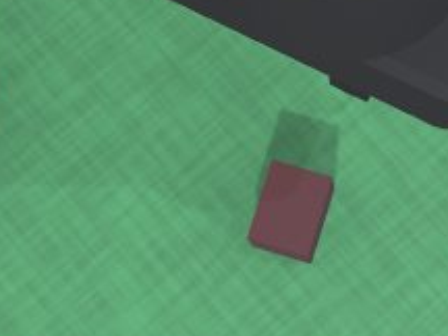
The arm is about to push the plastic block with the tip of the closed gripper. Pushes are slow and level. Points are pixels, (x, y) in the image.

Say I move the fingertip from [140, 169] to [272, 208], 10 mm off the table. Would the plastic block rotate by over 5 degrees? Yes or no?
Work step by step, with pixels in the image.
In the image, it goes mostly right.
The center of mass is at [292, 212].
The push's line passes through the center of mass.
Pushing right, through the center of mass, slides it with almost no turn.
Answer: No
